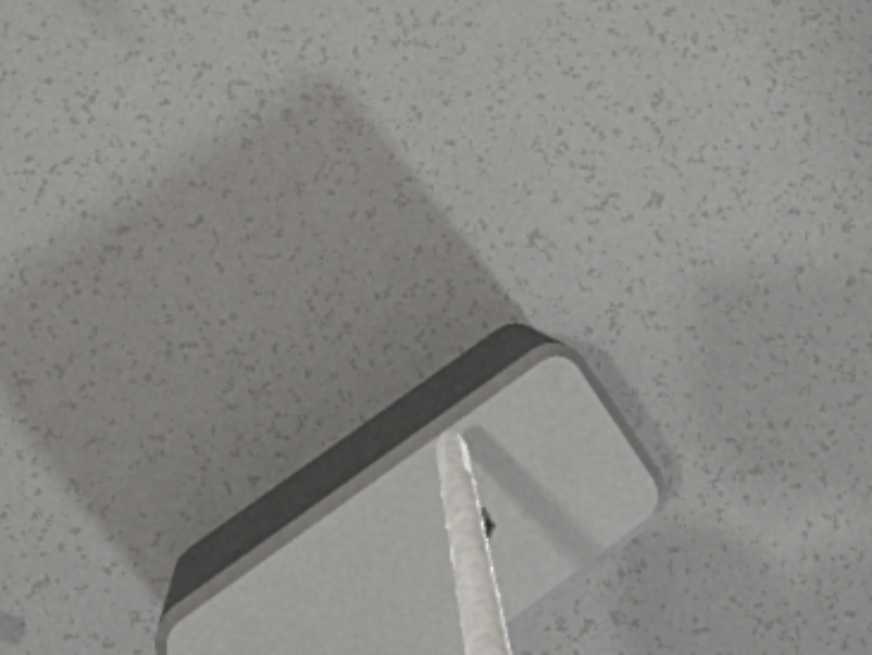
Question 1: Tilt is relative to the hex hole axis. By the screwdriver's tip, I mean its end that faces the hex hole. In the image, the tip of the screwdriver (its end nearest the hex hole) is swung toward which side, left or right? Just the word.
right
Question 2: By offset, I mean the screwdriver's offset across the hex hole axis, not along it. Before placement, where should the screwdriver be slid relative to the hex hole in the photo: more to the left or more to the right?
It should be slid more to the right.
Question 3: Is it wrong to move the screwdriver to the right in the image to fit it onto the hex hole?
No
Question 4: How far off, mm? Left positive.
4.2 mm
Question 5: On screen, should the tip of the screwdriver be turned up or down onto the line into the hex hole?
down
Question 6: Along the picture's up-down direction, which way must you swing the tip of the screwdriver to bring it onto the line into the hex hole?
Downward
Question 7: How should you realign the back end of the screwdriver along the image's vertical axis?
Tilt it up
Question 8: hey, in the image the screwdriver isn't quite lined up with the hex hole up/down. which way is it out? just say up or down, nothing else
up
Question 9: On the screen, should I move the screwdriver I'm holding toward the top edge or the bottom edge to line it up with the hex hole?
bottom
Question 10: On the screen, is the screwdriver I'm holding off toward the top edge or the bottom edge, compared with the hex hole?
top
